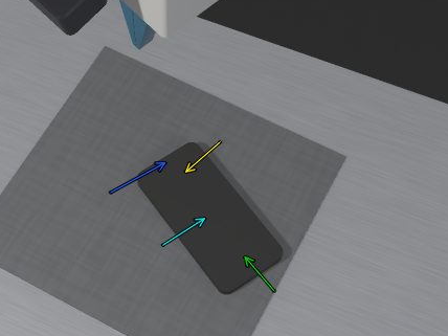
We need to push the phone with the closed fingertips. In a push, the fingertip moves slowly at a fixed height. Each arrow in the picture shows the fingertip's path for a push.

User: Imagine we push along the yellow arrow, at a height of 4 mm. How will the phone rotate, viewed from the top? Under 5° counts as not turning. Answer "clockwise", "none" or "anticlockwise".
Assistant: anticlockwise
